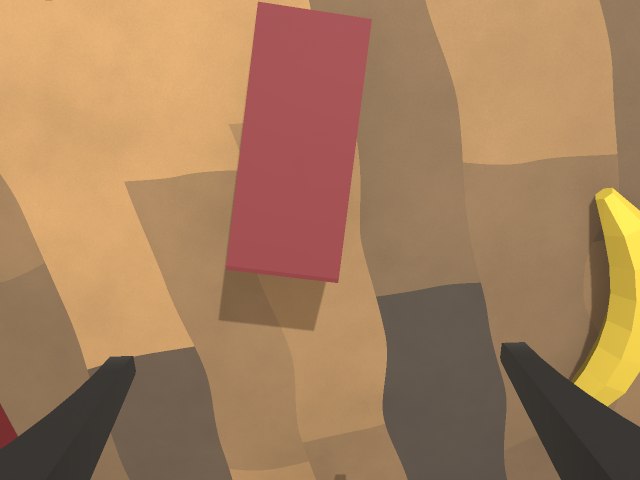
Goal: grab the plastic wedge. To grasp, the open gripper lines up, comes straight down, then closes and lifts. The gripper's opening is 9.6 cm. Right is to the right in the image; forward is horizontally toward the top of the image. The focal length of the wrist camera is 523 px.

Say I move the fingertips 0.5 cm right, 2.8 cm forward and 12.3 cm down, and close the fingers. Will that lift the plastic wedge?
Yes.

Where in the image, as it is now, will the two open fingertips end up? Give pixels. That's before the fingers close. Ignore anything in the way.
(219, 157) and (426, 151)

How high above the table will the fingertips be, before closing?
1.2 cm
